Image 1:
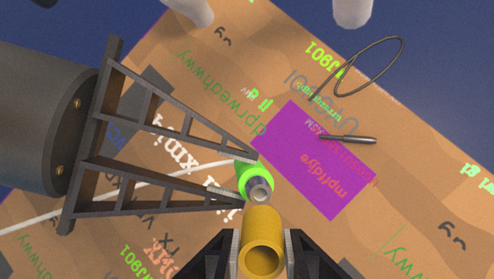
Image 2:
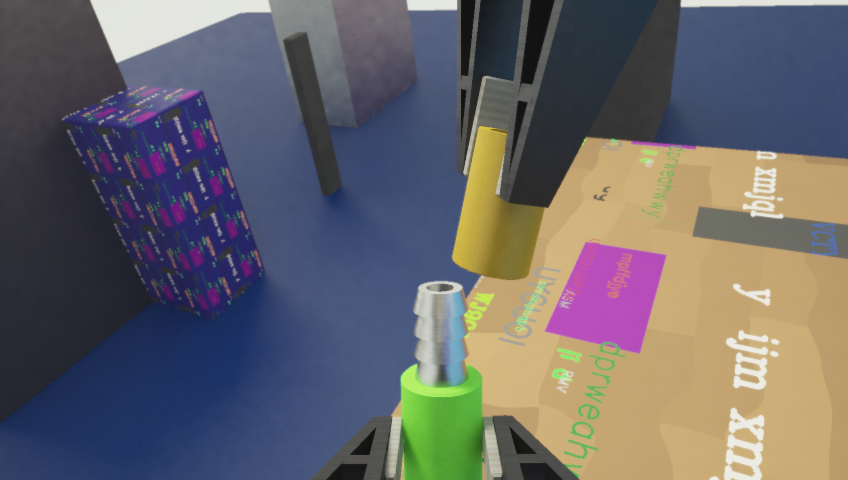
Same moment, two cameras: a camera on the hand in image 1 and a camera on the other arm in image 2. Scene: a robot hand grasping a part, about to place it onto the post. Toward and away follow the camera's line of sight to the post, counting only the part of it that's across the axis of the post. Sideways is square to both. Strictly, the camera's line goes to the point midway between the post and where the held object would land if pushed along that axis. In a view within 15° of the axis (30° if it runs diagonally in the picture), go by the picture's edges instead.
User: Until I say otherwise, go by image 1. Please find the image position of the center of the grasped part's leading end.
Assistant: x=261, y=222

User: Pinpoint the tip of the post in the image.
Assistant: x=260, y=194

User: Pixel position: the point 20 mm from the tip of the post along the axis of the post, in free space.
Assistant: x=265, y=205

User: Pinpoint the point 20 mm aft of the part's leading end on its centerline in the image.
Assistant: x=261, y=245

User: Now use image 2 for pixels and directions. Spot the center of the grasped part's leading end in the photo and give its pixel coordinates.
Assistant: x=490, y=266

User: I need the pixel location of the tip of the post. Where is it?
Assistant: x=440, y=287

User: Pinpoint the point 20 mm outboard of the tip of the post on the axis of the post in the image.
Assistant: x=438, y=200

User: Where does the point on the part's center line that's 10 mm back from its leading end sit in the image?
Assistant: x=499, y=224

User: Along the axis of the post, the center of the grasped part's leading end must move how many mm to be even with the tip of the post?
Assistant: 4 mm

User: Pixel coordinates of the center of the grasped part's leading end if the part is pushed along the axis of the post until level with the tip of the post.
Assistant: x=490, y=282

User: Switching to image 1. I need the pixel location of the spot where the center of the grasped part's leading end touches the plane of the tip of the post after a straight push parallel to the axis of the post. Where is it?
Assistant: x=260, y=219

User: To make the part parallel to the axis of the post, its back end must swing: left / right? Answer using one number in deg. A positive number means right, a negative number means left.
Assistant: +9

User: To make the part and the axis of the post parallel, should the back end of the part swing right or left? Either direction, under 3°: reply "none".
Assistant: right

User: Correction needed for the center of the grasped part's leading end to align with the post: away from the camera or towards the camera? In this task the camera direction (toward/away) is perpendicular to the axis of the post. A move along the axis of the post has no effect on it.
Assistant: towards

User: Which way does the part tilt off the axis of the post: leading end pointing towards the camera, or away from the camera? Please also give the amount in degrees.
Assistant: 8° towards

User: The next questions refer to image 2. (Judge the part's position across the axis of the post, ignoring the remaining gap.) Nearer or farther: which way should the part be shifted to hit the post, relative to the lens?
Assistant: Nearer

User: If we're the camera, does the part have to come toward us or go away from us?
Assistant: toward us
